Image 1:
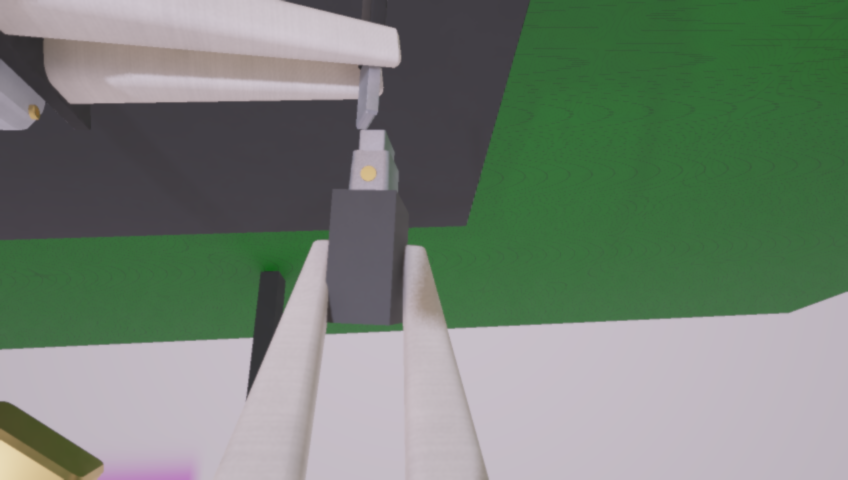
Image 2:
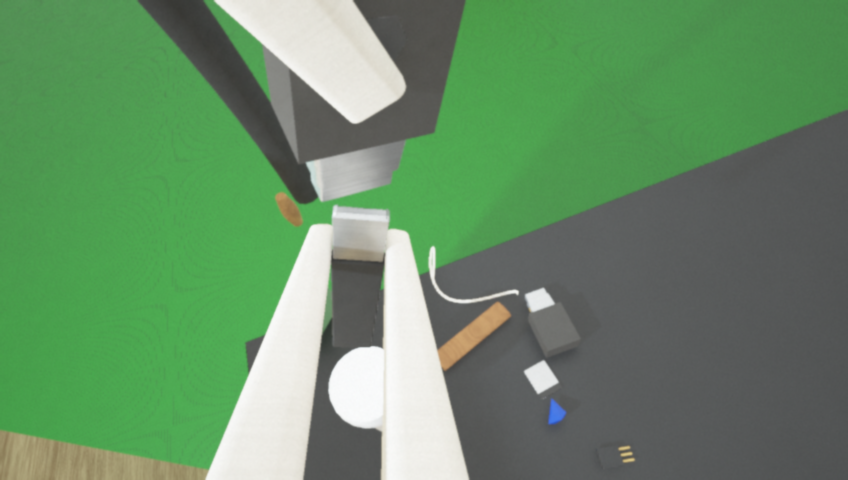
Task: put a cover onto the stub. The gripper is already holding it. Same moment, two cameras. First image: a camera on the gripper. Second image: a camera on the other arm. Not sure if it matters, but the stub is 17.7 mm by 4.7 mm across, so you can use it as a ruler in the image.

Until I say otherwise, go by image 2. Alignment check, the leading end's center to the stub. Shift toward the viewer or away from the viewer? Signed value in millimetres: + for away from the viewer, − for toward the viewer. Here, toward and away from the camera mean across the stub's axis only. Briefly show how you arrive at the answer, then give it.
Image 2: leading end at (351, 182), stub at (361, 211)
Image 1: leading end at (378, 141), stub at (366, 122)
Let g be the gap along the axis, d the offset away from image 2's camera, and s the offset to the right in image 2
s ≈ -3.5 mm
In image 2 it looks 8.7 mm out along the axis: 0.61 g + 0.79 d + 0.02 s = 8.7
In image 1 it looks 6.8 mm out along the axis: 0.92 g + 0.07 d + 0.4 s = 6.8
Solving: g = 8.6 mm, d = 4.5 mm
So: -4.5

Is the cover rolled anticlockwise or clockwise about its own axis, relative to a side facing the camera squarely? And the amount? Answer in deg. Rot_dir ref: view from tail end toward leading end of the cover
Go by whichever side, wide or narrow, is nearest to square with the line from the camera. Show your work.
Across its leading end, its midline runs from (316, 191) to (385, 173)
Square to the camera, that would run from (314, 179) to (388, 184)
So it's rolled about 23° anticlockwise
So: 23° anticlockwise

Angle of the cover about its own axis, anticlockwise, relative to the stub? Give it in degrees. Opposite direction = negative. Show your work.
Across its leading end, its midline runs from (316, 191) to (385, 173)
Matched to the stub, that would run from (314, 178) to (388, 185)
So it's rolled about 26° anticlockwise
So: 26

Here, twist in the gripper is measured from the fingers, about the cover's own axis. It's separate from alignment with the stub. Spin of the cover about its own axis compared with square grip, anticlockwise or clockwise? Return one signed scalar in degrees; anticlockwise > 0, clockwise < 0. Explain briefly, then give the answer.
Across its leading end, its midline runs from (316, 191) to (385, 173)
Square in the fingers, that would run from (314, 185) to (387, 178)
So it's rolled about 12° anticlockwise
So: 12

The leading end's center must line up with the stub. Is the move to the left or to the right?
Right

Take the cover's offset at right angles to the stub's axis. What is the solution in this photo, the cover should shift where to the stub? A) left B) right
B
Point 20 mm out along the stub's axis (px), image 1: (363, 170)
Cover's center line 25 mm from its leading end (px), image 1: (374, 204)
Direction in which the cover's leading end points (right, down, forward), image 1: [0.04, -0.99, 0.16]
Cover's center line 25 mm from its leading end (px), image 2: (354, 117)
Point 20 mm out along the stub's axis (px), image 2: (364, 167)
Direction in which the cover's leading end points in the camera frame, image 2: [-0.16, 0.56, 0.81]
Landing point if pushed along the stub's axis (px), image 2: (351, 199)
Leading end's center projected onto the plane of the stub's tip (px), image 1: (379, 120)
